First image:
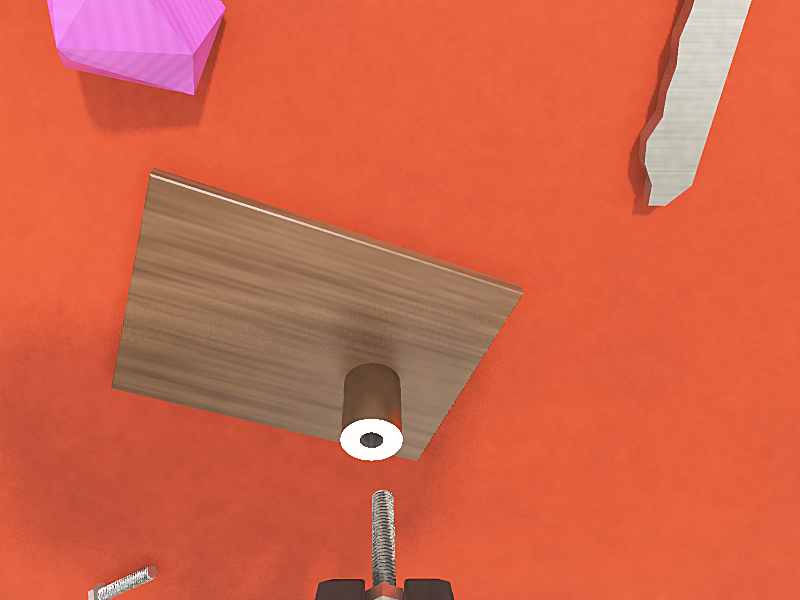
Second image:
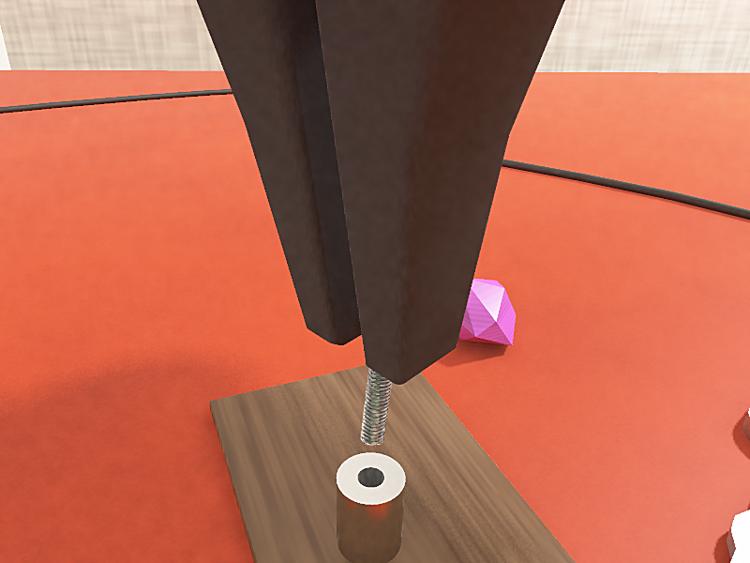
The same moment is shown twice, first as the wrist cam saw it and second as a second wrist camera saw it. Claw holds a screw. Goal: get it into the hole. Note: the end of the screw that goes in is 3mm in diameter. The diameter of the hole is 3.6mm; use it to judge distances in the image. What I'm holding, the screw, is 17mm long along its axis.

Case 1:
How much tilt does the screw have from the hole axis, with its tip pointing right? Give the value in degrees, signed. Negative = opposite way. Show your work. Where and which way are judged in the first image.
Tip at (382, 496)
10 mm back along its center line: (383, 557)
If it were straight, that would be at (382, 563)
The difference has a component of 0.8 px right
At about 7.88 px/mm, that's 0.8 / 7.88 = 0.1 mm
Its back end leans asin(0.1 / 10) = 1° that way, so its tip points left
Answer: -1

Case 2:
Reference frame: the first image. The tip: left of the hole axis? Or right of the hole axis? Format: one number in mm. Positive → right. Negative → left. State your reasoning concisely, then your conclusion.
Tip at (382, 496), hole at (371, 440)
Gap along the axis ≈ 8.7 mm
Pushed straight in, it lands at (382, 447)
Its miss has a component of 11.0 px right
Scale that way ≈ 6.69 px/mm
Offset = 11.0 / 6.69 = 1.6 mm
Answer: 1.6

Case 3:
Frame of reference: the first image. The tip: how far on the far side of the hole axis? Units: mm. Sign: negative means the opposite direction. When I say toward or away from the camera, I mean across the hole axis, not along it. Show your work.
The first image: tip at (382, 496), hole at (371, 440)
The second image: tip at (371, 438), hole at (370, 477)
Let g be the gap along the axis, d the offset away from the first image's camera, and s the offset to the right in the first image
s ≈ 1.6 mm
In the first image it looks 7.7 mm out along the axis: 0.76 g + 0.65 d - 0.01 s = 7.7
In the second image it looks 4.5 mm out along the axis: 0.7 g - 0.5 d - 0.51 s = 4.5
Solving: g = 8.8 mm, d = 1.6 mm
Answer: 1.6

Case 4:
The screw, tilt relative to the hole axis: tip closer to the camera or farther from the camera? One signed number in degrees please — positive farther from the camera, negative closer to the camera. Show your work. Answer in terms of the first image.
If it were straight, the screw would be seen about 54° from end-on
It's seen about 48° from end-on
Its back end leans 54 - 48 = 6° closer to the camera, so its tip points farther from the camera
Answer: 6
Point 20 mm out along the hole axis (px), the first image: (369, 565)
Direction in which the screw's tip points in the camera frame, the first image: [-0.04, -0.51, 0.86]
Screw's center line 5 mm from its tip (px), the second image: (376, 405)
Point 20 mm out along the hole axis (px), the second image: (374, 352)
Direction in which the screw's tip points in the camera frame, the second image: [-0.11, 0.91, 0.40]
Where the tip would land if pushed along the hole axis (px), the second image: (370, 490)
